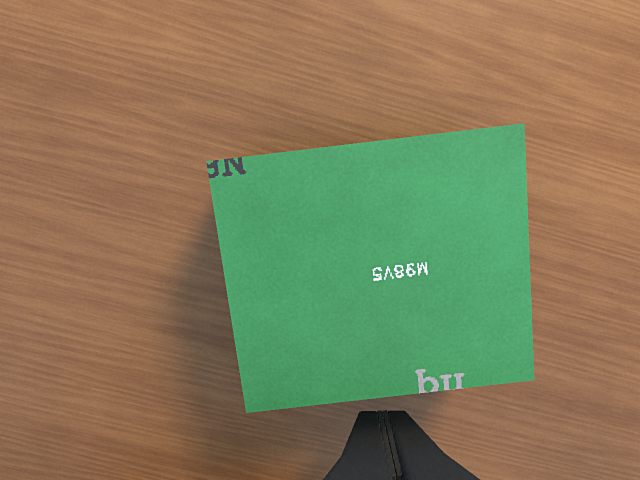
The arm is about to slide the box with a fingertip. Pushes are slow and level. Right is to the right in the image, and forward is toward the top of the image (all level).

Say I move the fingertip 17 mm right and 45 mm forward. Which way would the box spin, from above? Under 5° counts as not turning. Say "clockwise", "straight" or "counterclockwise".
counterclockwise

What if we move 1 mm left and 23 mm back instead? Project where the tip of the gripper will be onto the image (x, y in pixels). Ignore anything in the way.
(377, 477)
